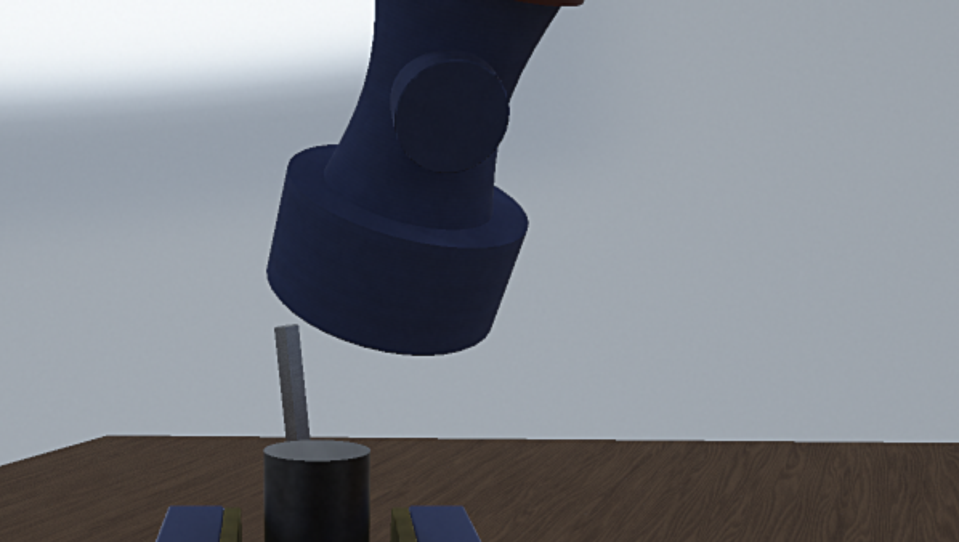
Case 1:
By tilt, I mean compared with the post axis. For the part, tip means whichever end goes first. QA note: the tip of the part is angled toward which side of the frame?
Left

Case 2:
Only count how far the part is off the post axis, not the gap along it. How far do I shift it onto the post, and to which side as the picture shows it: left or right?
4.8 mm to the left

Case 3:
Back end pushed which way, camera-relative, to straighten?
Away from the camera.

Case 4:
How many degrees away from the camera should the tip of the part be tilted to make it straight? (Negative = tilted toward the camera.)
-26°

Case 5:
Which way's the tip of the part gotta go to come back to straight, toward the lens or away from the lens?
Toward

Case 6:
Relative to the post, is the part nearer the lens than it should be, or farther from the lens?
Nearer

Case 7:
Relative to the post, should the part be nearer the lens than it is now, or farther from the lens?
Farther
